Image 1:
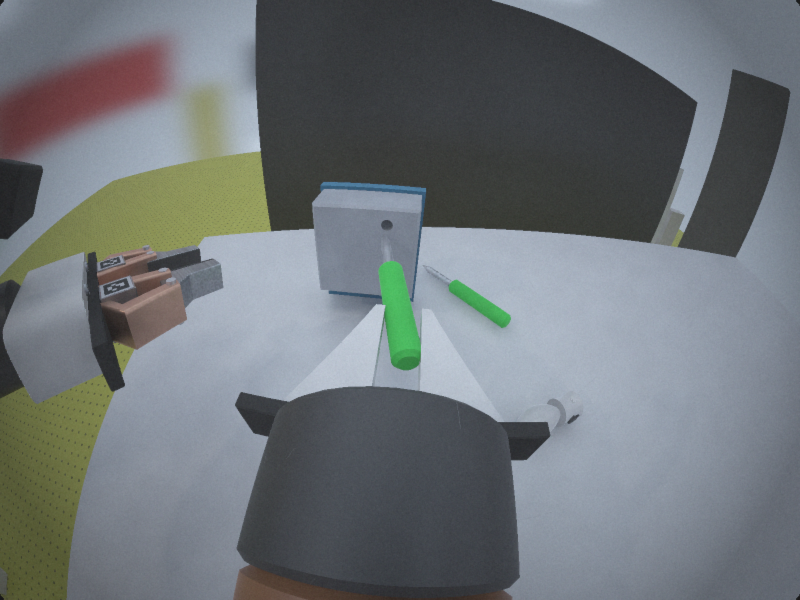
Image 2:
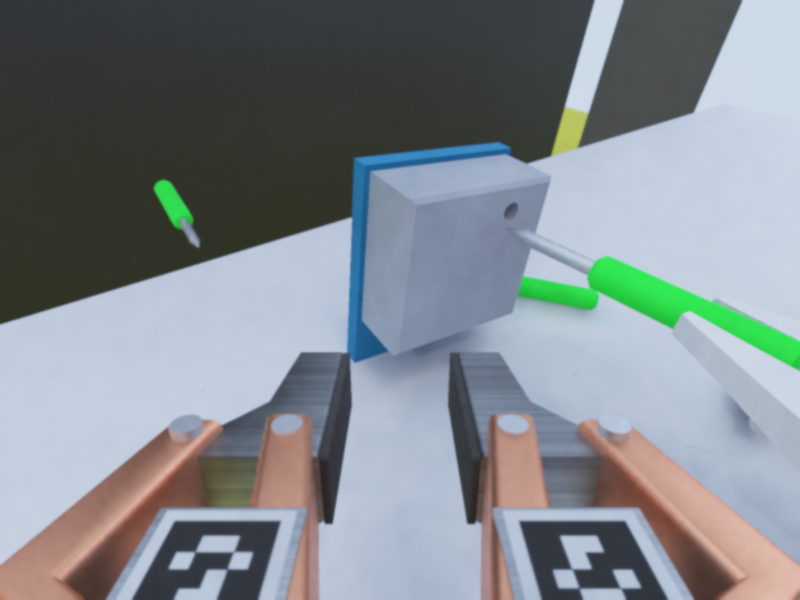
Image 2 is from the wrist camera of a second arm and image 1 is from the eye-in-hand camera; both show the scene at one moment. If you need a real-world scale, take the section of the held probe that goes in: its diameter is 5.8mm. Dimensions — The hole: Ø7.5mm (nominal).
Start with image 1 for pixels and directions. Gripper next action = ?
Tilt the held probe's rear end 11.7° to the left, pivoting on its tip. Shift the held probe 6.6 mm toward the viewer. Then push it straight in.
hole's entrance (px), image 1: [386, 225]
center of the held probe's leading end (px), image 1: [383, 235]
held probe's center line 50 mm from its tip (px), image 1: [392, 283]
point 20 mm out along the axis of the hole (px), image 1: [383, 240]
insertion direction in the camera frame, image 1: [0.07, -0.64, 0.77]
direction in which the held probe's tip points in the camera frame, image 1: [-0.13, -0.65, 0.75]
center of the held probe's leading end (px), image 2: [507, 228]
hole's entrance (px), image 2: [511, 211]
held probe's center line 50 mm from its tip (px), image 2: [627, 285]
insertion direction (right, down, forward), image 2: [-0.53, -0.53, 0.66]
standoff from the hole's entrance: 1.5 mm
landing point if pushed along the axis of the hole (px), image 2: [504, 226]
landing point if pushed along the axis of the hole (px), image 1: [384, 234]
